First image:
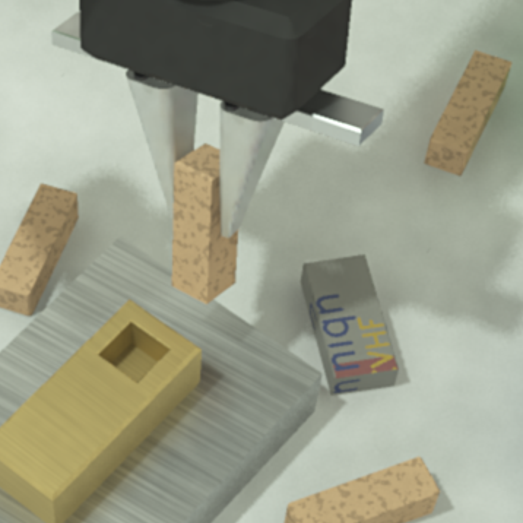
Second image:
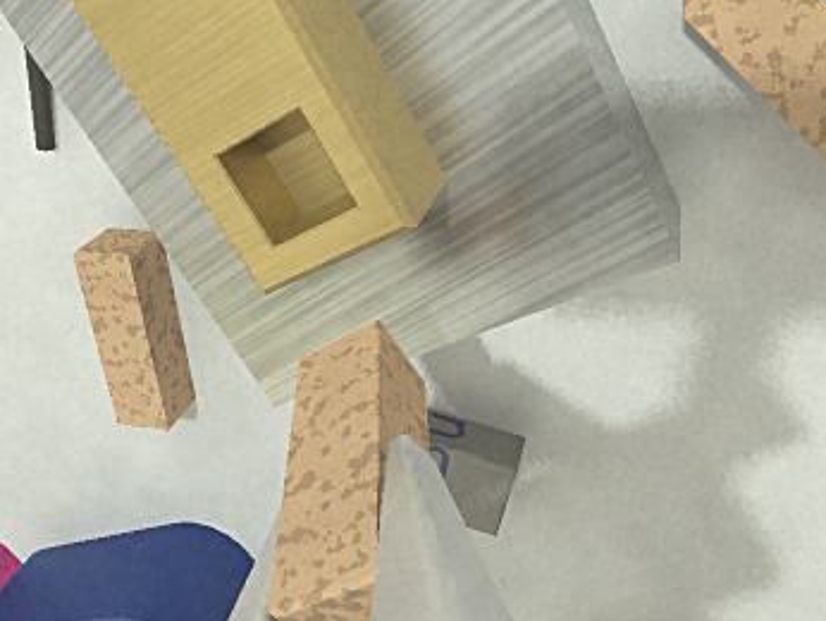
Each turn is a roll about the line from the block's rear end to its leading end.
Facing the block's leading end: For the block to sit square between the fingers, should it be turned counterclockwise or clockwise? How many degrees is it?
clockwise, 8°
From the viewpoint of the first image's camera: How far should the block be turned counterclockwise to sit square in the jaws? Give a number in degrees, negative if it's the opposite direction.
8
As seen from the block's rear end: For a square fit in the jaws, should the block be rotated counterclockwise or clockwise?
counterclockwise
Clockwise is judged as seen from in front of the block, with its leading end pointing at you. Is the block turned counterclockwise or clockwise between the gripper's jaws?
counterclockwise
